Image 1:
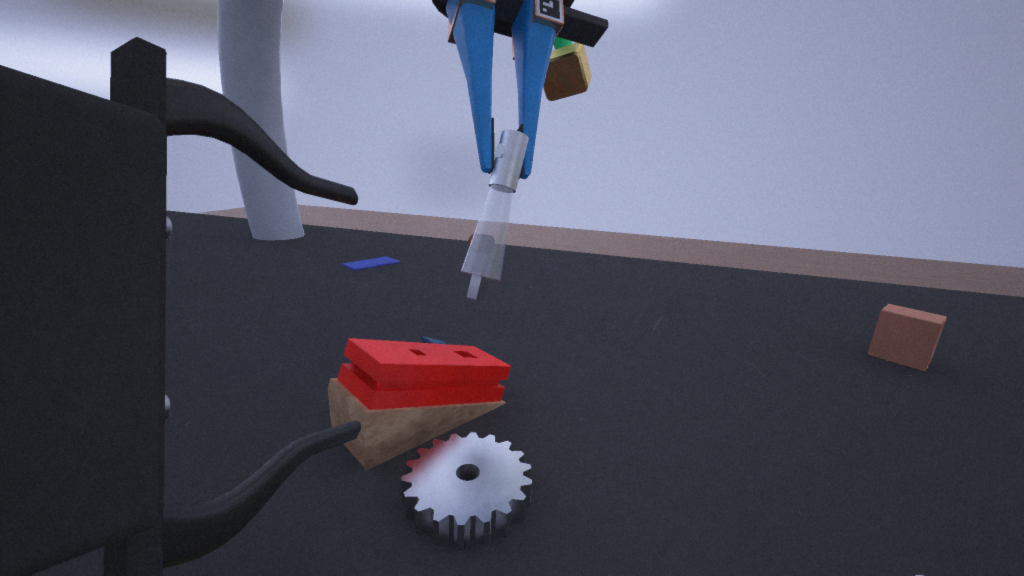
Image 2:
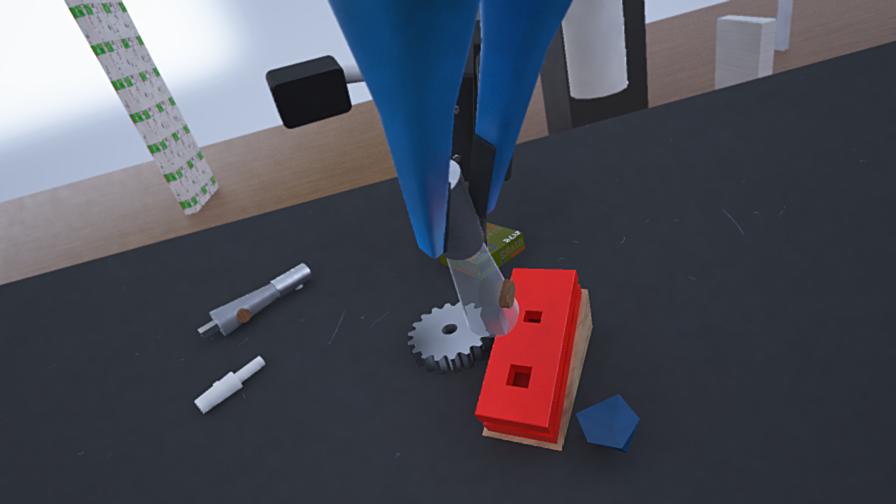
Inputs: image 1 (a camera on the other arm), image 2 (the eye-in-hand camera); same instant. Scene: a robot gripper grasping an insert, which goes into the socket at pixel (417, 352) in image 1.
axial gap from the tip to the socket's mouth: 29.9 mm
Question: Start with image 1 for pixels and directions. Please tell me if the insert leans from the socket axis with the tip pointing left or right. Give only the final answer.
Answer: right
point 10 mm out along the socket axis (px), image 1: (423, 332)
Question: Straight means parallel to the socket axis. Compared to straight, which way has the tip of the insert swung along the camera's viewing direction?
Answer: Toward the camera
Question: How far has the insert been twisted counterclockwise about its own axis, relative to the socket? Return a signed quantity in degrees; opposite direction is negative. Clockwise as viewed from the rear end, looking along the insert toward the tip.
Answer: 1
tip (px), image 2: (498, 328)
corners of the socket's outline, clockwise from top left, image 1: (407, 349), (418, 349), (428, 355), (417, 355)
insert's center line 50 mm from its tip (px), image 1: (498, 203)
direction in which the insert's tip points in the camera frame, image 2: [0.28, 0.58, 0.77]
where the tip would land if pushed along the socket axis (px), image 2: (517, 363)
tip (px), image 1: (475, 299)
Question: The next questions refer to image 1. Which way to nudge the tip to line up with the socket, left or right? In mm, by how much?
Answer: left, 19.8 mm
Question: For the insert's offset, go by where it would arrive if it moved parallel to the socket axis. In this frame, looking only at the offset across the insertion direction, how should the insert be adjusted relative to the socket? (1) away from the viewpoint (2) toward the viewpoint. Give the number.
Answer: 2
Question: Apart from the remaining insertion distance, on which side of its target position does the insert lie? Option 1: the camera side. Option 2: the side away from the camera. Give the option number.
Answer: 2
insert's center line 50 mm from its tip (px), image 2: (467, 256)
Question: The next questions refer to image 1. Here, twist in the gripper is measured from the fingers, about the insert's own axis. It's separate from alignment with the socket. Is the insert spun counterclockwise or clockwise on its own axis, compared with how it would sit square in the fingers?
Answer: counterclockwise
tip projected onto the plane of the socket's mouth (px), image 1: (459, 355)
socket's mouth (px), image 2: (532, 316)
